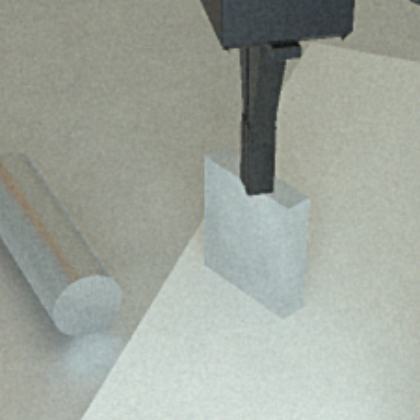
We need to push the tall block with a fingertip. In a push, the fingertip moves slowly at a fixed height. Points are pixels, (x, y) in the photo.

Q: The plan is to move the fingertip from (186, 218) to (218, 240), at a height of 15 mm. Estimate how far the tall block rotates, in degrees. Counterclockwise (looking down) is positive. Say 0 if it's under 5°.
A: 0

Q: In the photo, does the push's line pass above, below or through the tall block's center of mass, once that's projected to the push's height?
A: Through it
